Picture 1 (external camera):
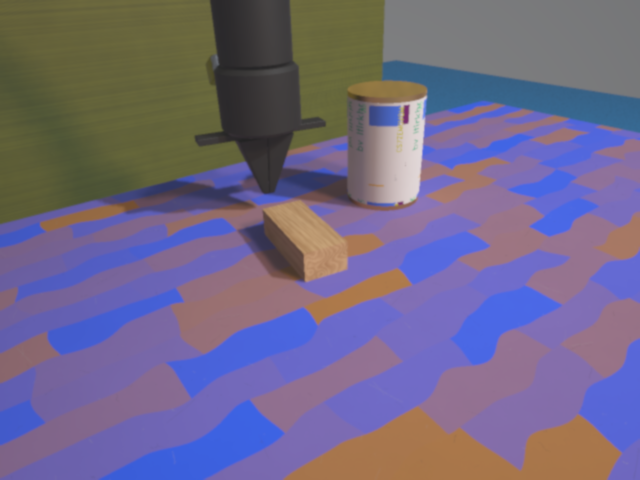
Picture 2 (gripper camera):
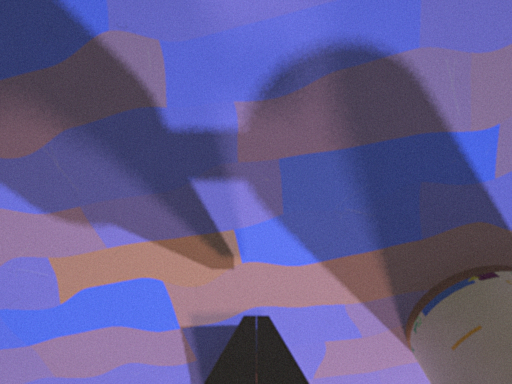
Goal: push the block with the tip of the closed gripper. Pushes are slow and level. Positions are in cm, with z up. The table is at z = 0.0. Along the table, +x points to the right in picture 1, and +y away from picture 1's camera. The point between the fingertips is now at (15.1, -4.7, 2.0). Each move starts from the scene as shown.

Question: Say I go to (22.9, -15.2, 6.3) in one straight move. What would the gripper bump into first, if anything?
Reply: Nothing

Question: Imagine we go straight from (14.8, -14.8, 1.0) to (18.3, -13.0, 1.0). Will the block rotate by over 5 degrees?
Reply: No.

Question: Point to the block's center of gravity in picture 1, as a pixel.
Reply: (302, 237)

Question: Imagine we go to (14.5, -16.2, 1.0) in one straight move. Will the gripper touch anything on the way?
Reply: Yes

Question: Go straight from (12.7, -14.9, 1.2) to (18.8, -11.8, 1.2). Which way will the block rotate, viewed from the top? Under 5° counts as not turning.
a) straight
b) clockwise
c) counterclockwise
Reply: b

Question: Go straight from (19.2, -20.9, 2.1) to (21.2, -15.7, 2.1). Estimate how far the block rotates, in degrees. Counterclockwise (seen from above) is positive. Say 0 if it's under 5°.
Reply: 11

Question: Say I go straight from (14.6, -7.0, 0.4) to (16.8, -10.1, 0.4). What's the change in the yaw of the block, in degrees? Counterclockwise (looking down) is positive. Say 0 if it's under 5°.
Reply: 0

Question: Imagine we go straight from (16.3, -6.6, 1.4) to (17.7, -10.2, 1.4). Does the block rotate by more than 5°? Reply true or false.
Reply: false

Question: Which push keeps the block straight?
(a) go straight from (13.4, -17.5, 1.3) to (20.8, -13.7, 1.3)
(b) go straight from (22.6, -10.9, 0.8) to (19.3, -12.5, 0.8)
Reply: (b)

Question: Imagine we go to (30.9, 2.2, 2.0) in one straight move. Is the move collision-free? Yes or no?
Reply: No

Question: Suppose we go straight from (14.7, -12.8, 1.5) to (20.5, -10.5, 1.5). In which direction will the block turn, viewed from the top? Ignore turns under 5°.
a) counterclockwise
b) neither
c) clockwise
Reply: c

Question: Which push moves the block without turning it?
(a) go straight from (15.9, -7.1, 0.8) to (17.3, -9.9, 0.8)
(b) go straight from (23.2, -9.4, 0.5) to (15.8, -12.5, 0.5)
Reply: (a)

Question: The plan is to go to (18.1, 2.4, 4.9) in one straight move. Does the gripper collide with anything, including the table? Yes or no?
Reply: No

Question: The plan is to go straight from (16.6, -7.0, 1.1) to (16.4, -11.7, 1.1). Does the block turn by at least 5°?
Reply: Yes
